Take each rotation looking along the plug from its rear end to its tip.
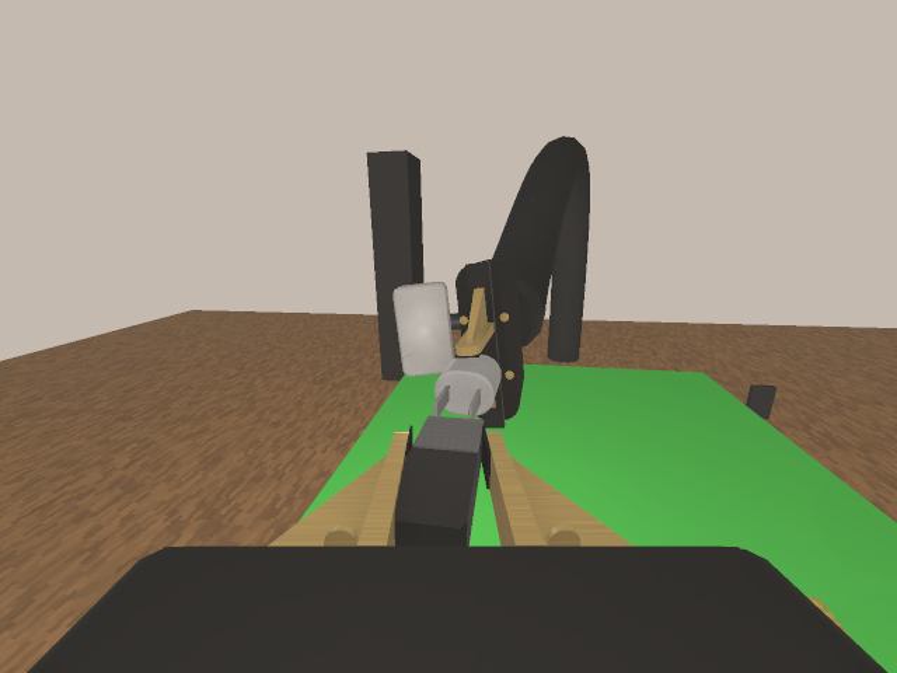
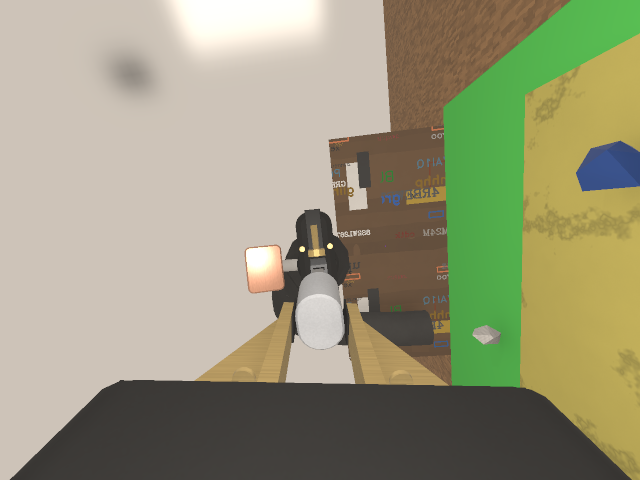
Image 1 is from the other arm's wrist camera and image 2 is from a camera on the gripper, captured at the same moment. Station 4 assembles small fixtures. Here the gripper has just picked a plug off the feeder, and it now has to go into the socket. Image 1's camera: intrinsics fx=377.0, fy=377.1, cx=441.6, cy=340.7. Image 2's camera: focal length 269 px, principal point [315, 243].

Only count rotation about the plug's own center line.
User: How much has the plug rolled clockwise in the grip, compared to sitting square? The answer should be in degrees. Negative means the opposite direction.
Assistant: -8
